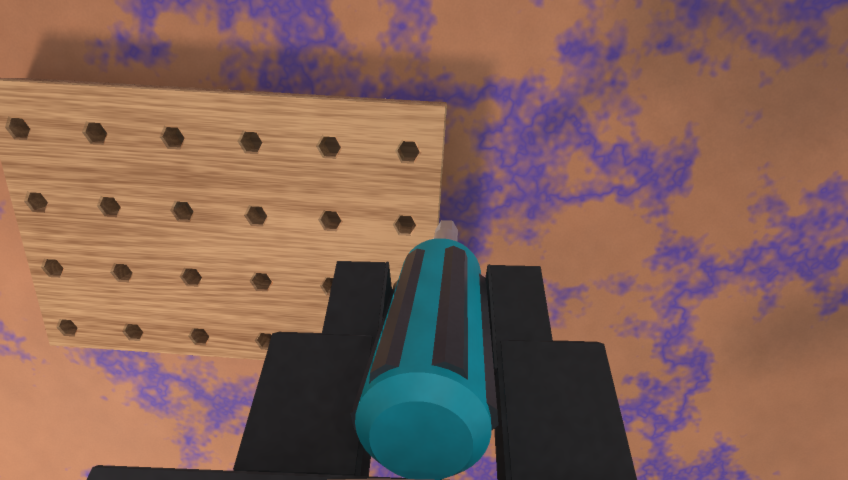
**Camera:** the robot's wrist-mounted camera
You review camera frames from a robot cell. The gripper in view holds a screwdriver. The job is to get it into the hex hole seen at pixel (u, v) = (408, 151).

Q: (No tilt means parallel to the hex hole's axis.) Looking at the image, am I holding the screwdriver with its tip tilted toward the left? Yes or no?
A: No

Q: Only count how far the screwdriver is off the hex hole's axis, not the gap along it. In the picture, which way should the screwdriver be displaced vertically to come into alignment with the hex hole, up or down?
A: Up

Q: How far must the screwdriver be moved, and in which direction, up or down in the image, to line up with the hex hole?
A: 25 mm up

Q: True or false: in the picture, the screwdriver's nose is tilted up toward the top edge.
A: True

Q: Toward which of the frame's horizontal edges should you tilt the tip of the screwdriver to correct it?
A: Toward the bottom edge

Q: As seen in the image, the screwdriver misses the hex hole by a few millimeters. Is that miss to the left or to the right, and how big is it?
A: To the right, 15 mm

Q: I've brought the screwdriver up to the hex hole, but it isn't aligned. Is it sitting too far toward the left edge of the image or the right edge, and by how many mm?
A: The right edge, 15 mm

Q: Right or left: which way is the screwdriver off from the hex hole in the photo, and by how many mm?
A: Right, 15 mm
